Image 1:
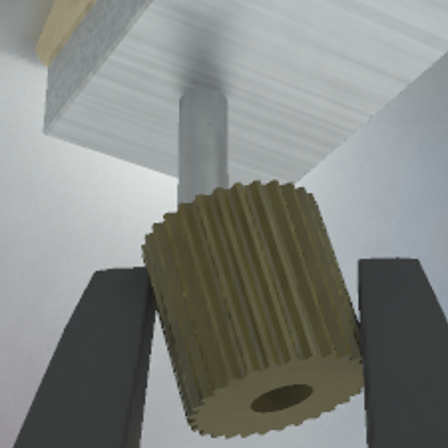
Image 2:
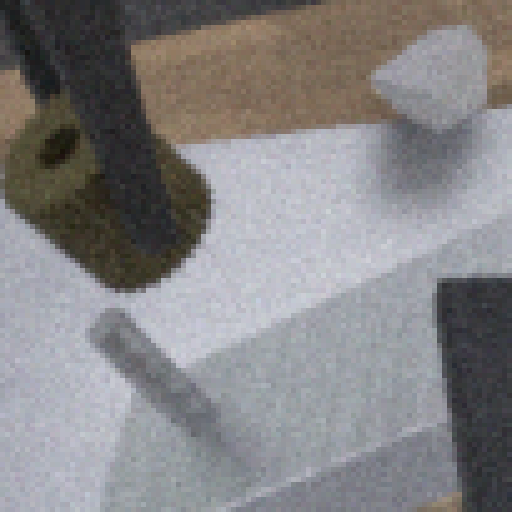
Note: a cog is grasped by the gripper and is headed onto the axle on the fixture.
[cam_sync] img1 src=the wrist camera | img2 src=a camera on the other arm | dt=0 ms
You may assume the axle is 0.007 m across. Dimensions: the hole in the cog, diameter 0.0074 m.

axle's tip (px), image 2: [104, 324]
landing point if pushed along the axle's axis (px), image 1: [229, 179]
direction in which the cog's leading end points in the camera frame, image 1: [-0.26, -0.87, 0.41]
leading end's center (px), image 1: [229, 231]
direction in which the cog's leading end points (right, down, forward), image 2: [0.61, 0.48, 0.63]
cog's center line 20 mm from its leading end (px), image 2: [69, 157]
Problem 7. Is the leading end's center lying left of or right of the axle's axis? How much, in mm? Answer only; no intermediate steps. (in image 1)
right, 3.4 mm
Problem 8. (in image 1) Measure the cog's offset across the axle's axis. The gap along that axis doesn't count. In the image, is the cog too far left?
No
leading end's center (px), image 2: [153, 231]
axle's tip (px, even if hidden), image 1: [202, 243]
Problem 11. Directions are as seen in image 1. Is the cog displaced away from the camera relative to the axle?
No
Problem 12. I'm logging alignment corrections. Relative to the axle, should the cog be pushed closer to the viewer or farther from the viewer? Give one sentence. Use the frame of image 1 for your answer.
It should be pushed farther from the viewer.
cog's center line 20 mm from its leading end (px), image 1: [275, 379]
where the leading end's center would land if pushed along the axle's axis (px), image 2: [185, 265]
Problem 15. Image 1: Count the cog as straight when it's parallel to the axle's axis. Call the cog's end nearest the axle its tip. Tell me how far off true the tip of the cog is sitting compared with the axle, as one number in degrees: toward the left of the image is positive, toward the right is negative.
15°
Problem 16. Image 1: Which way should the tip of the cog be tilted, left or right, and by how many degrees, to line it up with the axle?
Right, 15 degrees
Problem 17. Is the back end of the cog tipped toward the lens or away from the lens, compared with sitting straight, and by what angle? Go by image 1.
Away from the lens, 3°
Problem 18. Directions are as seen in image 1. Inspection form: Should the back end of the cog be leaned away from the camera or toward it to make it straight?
The back end should be leaned 3° toward the camera.
